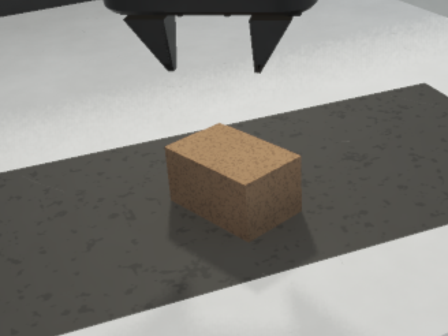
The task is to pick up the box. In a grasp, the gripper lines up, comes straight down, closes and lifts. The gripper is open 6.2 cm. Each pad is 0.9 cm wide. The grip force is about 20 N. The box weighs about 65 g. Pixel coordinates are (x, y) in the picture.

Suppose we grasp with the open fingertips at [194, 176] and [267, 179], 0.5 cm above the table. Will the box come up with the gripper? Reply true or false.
false
